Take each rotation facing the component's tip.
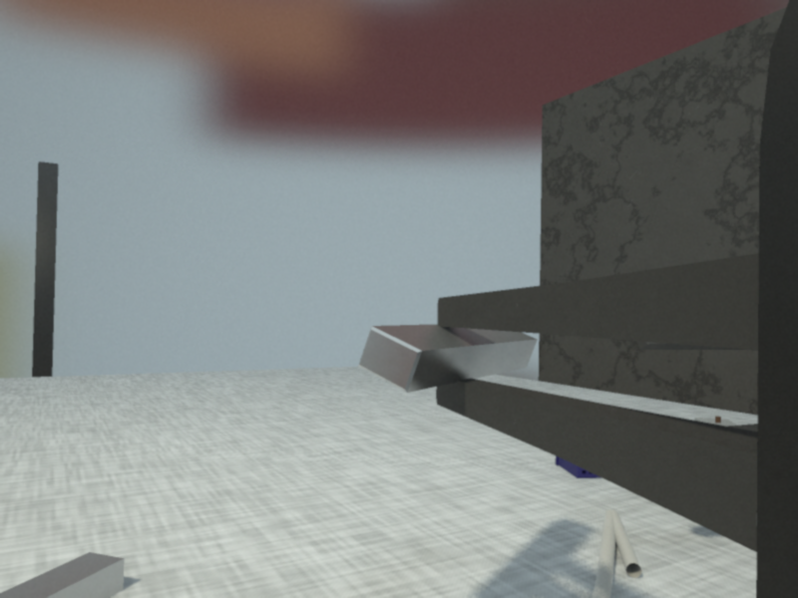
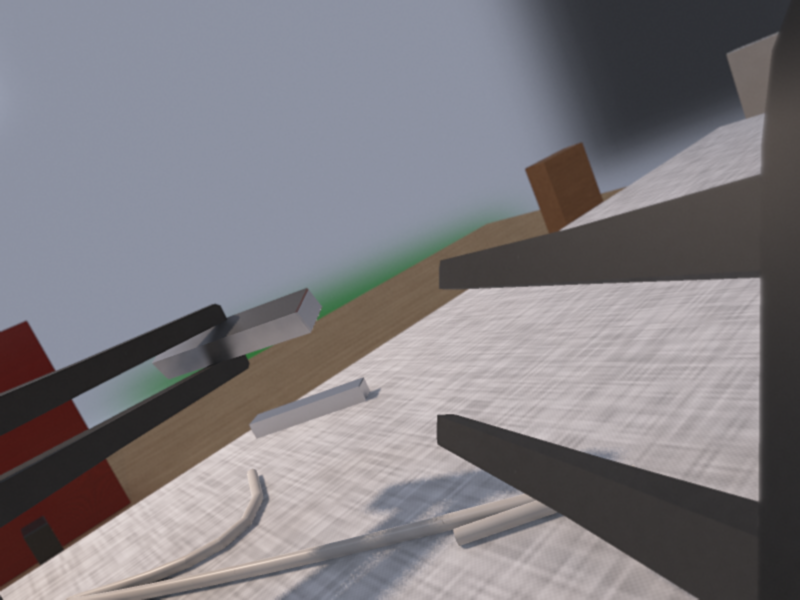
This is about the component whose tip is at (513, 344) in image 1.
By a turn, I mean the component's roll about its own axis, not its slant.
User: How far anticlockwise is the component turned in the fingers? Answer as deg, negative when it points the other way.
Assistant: 21
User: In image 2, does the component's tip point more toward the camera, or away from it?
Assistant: Toward
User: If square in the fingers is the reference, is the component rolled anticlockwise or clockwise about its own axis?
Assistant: Anticlockwise
